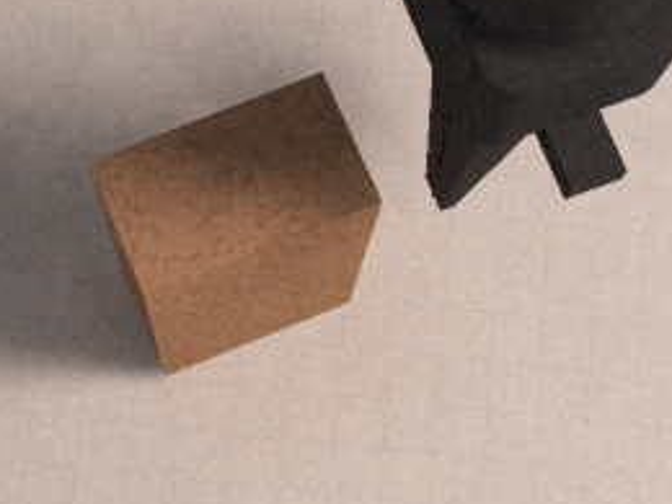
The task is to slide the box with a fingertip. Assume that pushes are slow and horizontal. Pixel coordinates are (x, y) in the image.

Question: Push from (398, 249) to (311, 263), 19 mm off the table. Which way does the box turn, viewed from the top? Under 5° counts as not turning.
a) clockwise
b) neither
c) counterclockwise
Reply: b
